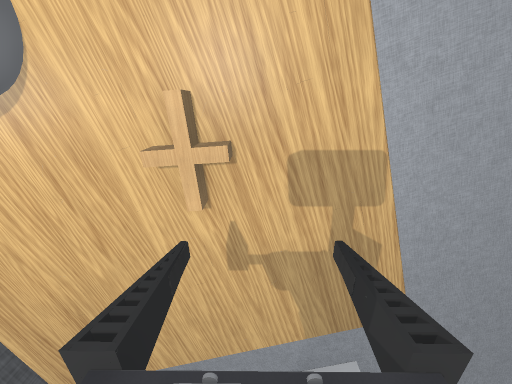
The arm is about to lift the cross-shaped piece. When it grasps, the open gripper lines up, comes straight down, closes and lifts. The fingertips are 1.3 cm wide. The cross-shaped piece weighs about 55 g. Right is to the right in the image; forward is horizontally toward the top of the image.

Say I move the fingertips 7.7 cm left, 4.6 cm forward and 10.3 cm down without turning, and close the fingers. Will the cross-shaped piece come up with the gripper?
Yes.

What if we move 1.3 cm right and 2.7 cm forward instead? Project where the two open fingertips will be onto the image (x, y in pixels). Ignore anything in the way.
[204, 214] and [360, 213]

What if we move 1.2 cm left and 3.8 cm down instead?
[188, 221] and [304, 220]
